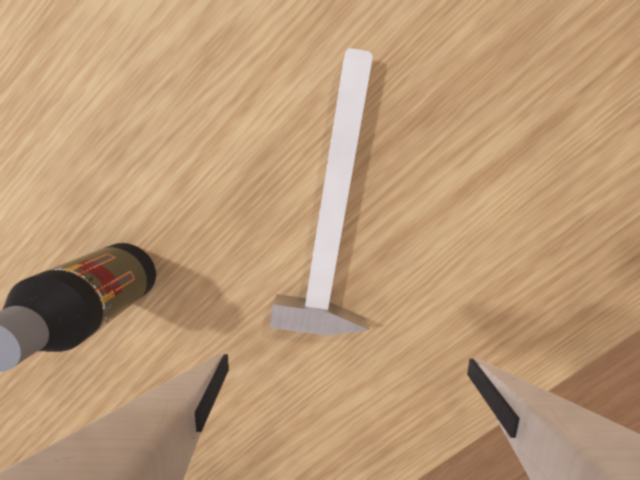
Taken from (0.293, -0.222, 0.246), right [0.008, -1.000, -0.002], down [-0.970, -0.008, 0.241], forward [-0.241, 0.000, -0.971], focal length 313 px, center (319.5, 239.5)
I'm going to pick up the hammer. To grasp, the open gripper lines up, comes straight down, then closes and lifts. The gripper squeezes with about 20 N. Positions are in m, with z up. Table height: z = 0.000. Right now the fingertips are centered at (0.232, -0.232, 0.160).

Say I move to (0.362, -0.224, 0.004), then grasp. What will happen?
It swings in the fingers, since they grip too far from its center of mass.

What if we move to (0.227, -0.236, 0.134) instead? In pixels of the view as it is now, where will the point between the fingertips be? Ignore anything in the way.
(354, 333)

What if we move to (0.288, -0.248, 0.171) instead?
(431, 186)
